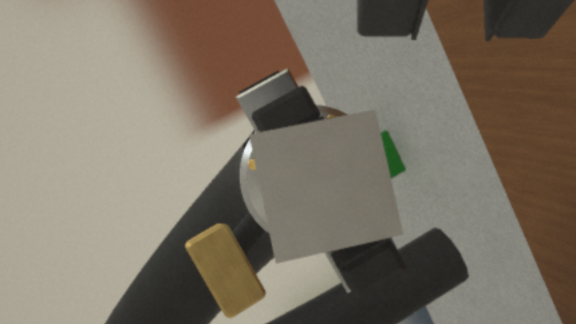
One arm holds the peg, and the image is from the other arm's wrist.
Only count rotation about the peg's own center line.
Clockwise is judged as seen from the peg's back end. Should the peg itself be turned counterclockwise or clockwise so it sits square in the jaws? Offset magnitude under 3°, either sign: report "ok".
Clockwise
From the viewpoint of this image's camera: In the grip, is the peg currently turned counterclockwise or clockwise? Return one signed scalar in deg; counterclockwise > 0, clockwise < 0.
-18
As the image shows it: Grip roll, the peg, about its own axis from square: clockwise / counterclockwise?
Clockwise
